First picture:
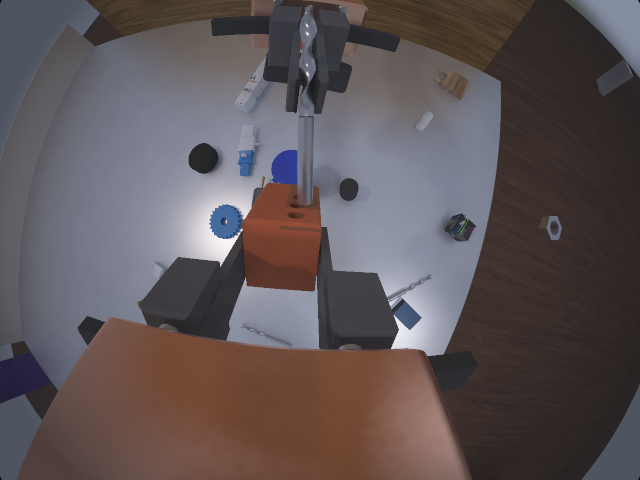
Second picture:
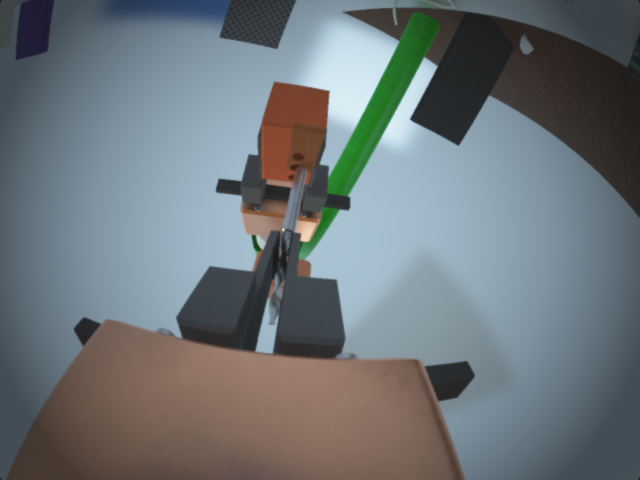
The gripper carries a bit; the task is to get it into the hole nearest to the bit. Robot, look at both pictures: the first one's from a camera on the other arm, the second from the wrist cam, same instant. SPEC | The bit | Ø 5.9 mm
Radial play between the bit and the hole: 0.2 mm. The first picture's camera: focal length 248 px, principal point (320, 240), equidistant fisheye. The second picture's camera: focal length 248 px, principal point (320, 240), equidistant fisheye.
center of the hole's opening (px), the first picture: (297, 205)
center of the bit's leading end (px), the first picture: (305, 203)
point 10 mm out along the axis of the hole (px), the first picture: (299, 180)
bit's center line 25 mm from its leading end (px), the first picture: (305, 139)
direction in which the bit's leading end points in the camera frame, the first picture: [-0.03, 0.86, 0.50]
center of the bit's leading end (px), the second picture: (301, 169)
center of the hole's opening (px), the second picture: (295, 168)
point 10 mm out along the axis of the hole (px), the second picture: (293, 185)
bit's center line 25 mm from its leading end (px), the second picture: (291, 214)
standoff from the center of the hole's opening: 1 mm
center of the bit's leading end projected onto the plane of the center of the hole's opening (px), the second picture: (301, 168)
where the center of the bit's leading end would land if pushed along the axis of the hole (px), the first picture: (305, 205)
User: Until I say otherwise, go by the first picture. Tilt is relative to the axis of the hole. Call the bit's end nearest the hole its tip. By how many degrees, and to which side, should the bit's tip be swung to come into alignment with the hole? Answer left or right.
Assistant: 4 degrees, left
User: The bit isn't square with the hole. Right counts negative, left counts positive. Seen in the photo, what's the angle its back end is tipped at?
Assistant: 4°
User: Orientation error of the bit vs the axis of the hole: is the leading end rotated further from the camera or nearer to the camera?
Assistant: further
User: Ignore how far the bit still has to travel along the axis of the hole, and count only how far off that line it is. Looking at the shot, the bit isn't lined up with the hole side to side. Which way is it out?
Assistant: Right
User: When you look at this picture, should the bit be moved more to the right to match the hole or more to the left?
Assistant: left
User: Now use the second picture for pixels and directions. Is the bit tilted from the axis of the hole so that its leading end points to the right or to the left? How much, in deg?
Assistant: 4 degrees right
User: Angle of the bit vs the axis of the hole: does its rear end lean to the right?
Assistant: no
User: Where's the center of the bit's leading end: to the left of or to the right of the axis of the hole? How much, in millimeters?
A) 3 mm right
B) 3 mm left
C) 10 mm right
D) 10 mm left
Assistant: A
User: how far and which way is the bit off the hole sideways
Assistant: 3 mm right
